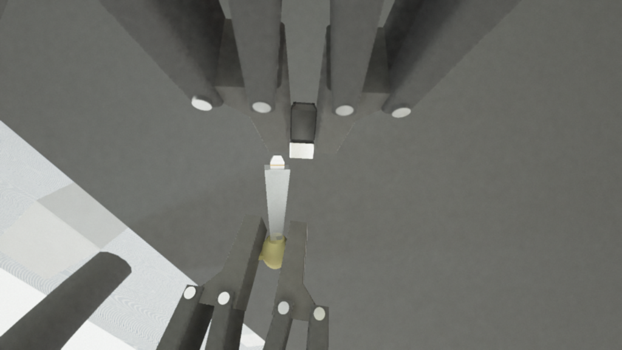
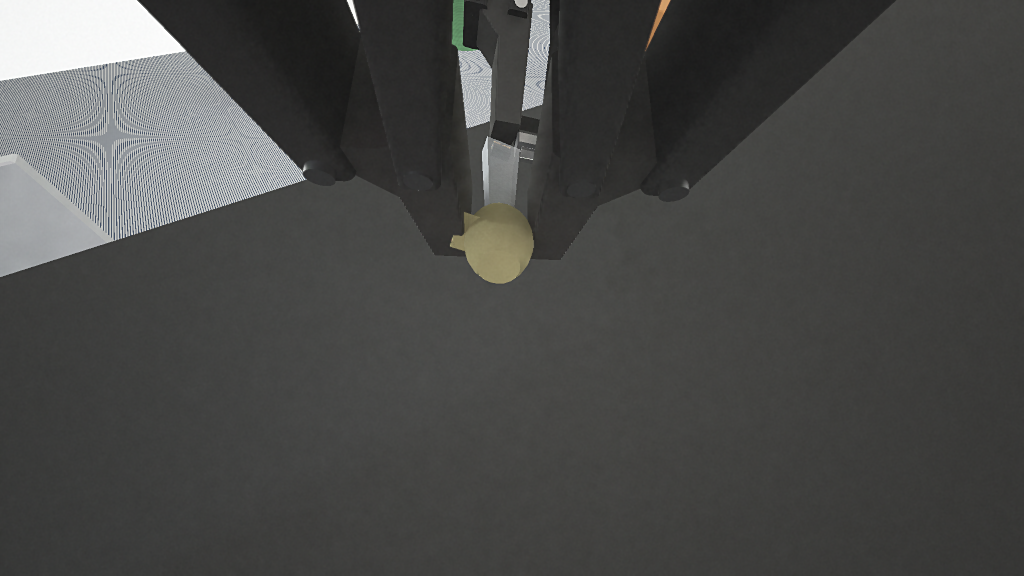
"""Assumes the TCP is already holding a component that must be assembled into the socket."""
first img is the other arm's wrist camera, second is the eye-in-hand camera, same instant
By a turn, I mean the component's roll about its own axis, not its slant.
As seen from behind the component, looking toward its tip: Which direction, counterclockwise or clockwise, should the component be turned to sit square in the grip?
Counterclockwise
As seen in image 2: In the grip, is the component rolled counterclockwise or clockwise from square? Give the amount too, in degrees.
19° clockwise
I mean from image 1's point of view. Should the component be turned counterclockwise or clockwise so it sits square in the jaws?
Clockwise
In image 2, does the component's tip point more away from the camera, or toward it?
Away
